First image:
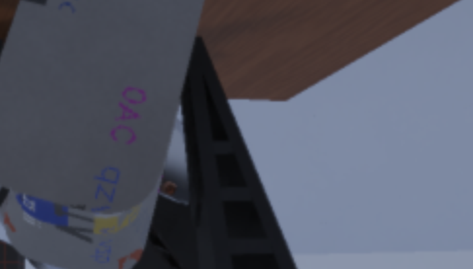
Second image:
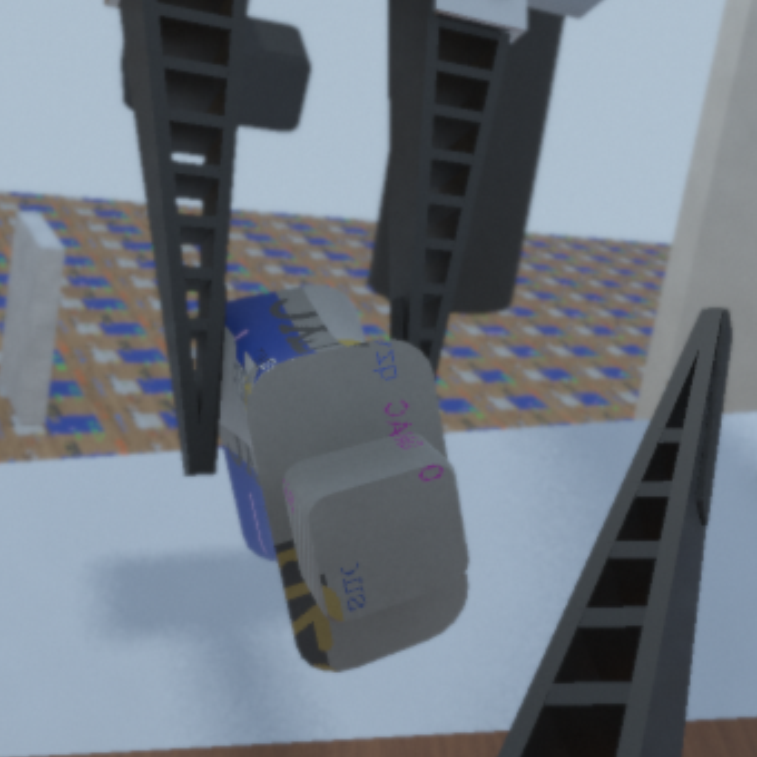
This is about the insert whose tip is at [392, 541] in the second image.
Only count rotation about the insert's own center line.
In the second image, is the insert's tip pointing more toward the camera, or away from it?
Toward

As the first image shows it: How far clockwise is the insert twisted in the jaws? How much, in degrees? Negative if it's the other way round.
16

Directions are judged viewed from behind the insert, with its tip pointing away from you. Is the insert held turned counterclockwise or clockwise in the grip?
Clockwise
